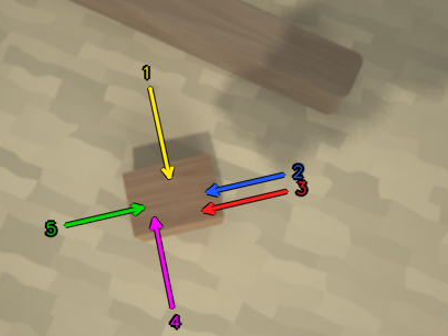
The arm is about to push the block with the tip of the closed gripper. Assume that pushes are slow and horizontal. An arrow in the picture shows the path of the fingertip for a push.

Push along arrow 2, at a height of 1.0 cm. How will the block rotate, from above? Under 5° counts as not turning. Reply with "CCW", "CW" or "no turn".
no turn
